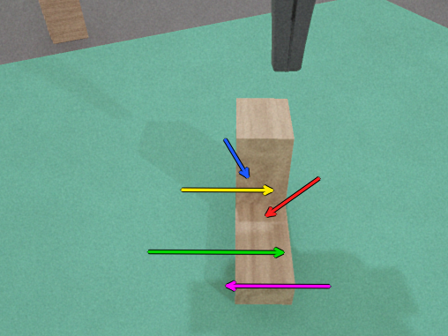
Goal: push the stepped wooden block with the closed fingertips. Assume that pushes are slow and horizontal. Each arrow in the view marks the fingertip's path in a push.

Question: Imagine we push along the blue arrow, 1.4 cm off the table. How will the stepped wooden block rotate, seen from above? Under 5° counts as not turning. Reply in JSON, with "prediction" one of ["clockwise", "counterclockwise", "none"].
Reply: {"prediction": "none"}
